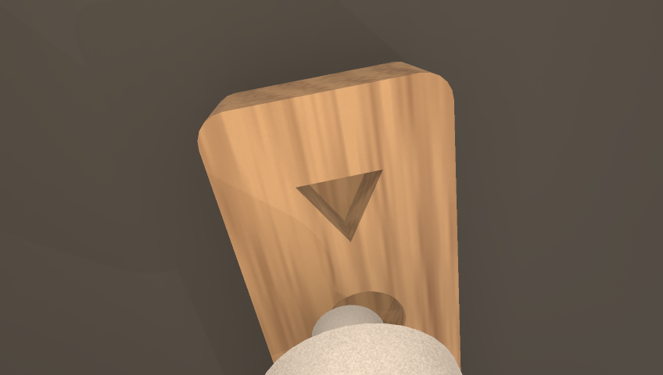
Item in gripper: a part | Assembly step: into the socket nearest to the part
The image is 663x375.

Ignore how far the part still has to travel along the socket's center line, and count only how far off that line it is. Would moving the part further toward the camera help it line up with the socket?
Yes
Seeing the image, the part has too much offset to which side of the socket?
The left
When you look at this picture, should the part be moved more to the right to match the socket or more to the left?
right
